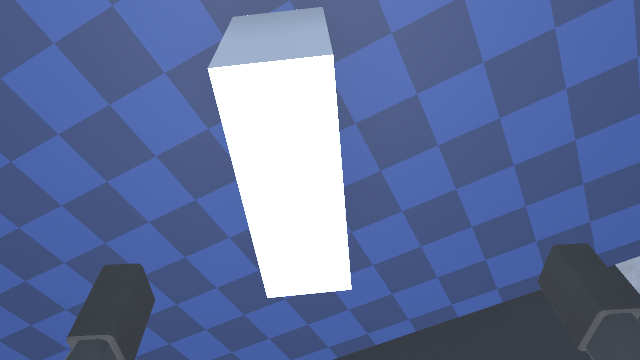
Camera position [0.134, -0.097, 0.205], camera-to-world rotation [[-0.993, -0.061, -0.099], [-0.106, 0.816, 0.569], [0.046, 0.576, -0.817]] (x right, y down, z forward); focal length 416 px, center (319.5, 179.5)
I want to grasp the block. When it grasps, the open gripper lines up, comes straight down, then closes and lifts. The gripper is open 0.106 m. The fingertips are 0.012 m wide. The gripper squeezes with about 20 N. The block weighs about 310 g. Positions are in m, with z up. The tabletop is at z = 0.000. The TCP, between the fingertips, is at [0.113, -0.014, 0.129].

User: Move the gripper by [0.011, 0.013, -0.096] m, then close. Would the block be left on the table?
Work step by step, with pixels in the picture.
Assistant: Open fingertips: [187, 141] and [411, 133]
Their height above the table: 0.033 m
Way in: clear.
The fingers overlap it by 0.035 m from their tips.
Width at the pads: 0.042 m
Once gripped, the pads press on it head-on.
Weight: about 310 g
Center of mass: [294, 157], 0.011 m horizontally from the middle of where it's gripped
The pads can hold that.
Answer: No.

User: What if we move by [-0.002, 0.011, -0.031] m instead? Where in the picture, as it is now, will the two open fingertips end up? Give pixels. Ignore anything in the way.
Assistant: [187, 234] and [493, 221]

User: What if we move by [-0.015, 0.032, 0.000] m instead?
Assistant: [213, 353] and [547, 336]

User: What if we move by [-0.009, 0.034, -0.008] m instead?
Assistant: [196, 333] and [515, 318]

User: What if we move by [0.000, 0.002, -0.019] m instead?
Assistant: [168, 238] and [511, 223]

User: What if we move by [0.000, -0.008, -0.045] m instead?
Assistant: [184, 163] and [490, 151]
